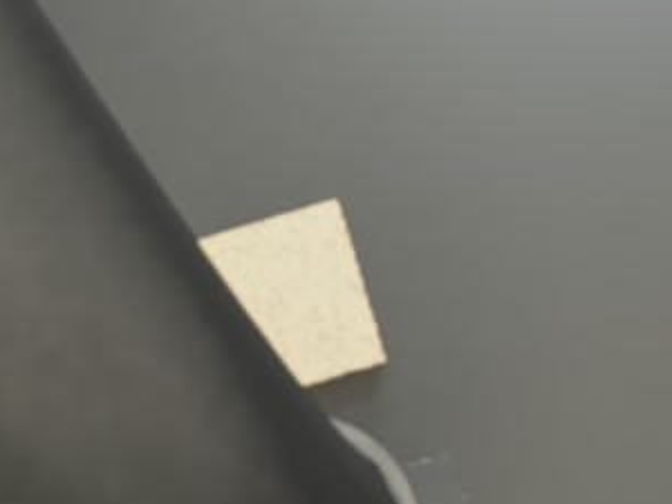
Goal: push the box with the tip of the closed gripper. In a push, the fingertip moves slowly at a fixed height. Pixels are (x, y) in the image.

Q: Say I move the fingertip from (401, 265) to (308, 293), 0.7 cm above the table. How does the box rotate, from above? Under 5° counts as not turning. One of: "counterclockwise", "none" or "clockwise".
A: none
